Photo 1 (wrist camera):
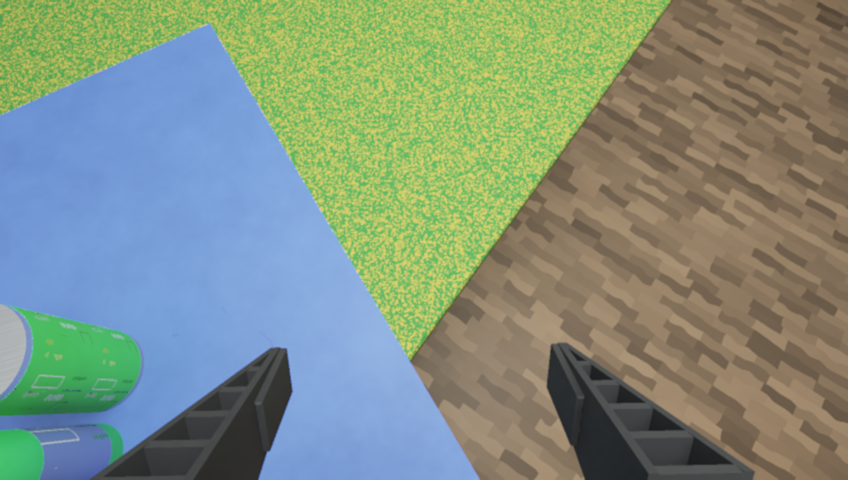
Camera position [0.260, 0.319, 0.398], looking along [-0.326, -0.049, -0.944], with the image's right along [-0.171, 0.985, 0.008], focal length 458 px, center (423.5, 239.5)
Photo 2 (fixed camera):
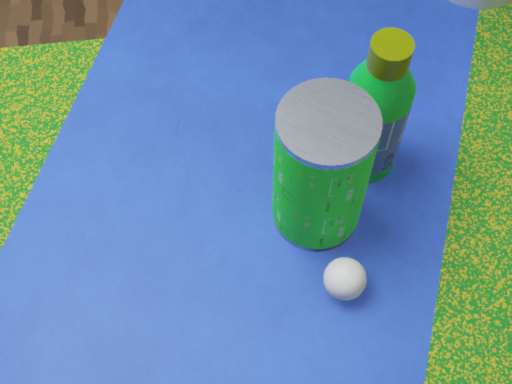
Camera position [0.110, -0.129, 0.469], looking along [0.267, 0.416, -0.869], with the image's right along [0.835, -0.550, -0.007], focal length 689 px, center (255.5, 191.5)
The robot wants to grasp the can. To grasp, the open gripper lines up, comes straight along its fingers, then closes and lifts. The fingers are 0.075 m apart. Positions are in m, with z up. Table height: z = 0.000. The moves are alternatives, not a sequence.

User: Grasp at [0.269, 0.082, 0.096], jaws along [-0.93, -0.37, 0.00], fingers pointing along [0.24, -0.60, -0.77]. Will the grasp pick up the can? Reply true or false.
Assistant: false

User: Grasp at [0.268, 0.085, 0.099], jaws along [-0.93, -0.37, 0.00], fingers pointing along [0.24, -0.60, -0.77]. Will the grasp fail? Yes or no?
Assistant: Yes
